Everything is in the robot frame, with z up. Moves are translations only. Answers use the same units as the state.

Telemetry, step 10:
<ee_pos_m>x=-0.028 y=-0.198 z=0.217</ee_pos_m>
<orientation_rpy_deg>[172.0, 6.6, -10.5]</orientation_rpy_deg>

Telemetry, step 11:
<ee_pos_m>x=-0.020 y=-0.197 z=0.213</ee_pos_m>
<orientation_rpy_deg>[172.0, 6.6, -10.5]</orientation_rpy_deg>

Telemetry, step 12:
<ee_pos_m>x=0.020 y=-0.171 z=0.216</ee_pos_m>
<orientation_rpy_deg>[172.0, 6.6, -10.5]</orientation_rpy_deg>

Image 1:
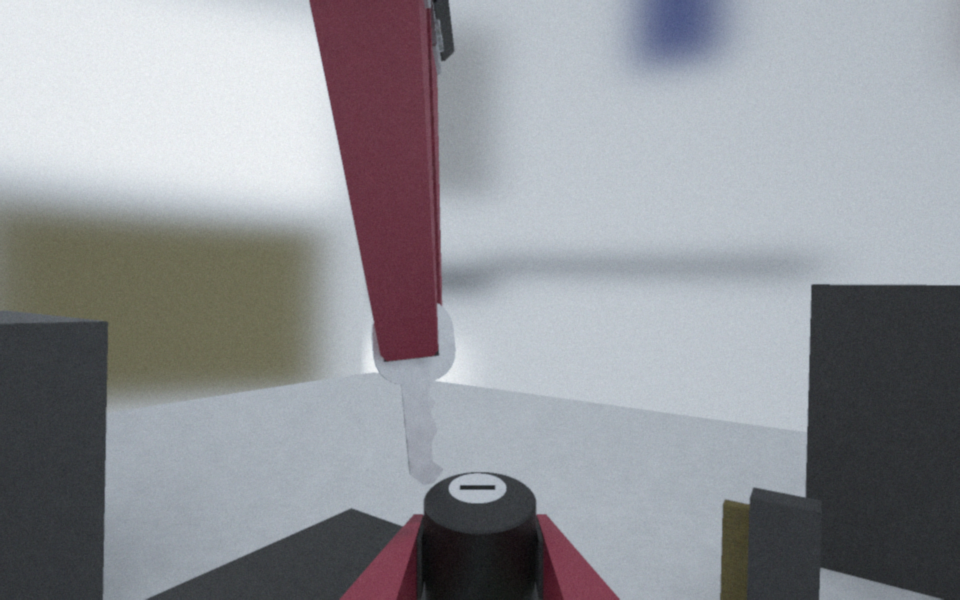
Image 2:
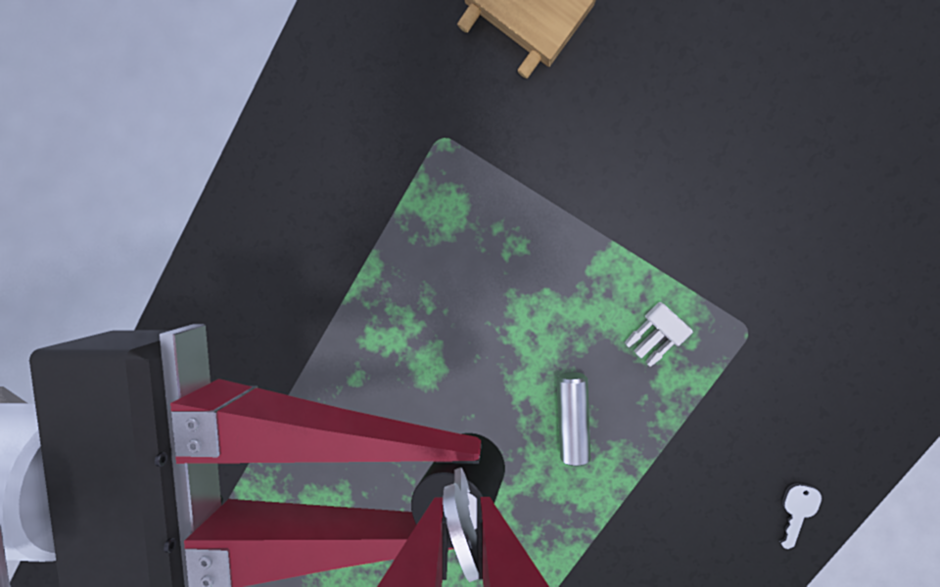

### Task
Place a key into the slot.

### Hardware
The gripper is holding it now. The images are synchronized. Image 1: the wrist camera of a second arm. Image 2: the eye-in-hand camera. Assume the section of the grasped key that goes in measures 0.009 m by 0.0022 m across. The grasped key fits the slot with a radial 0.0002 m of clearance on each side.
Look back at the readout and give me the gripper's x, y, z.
x=0.020 y=-0.171 z=0.216
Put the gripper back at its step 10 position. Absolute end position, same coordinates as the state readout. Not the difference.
x=-0.028 y=-0.198 z=0.217
